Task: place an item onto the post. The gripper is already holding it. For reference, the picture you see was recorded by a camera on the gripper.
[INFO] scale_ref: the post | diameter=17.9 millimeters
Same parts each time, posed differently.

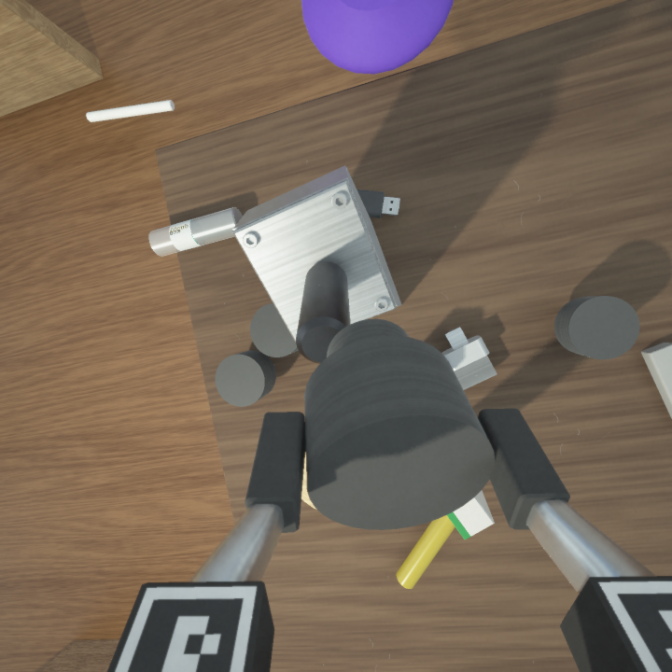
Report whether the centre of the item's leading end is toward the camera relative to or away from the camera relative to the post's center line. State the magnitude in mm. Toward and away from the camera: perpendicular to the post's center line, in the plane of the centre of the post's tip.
Toward, 2.5 mm

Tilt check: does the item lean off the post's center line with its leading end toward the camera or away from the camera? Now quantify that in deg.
Toward, 4.3°

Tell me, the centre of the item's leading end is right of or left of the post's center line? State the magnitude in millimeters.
Right, 13.6 mm
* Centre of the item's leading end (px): (369, 354)
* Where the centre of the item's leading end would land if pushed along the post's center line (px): (366, 336)
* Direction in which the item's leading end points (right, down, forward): [-0.09, -0.58, 0.81]
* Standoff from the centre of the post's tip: 9.9 mm

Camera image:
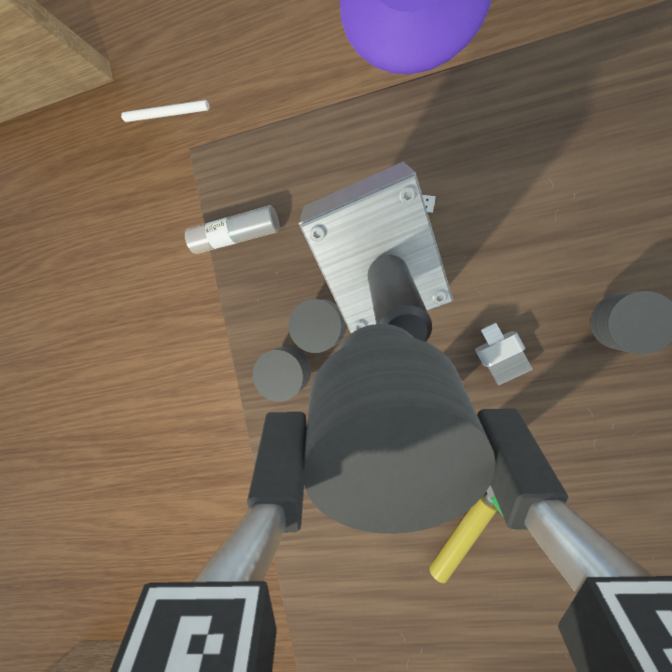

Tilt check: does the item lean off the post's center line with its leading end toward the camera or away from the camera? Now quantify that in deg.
0.0°

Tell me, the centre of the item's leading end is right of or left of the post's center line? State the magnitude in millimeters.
Left, 10.1 mm
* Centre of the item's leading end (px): (378, 359)
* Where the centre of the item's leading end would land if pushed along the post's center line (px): (373, 333)
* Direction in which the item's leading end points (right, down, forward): [0.00, -0.52, 0.85]
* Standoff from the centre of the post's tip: 14.8 mm
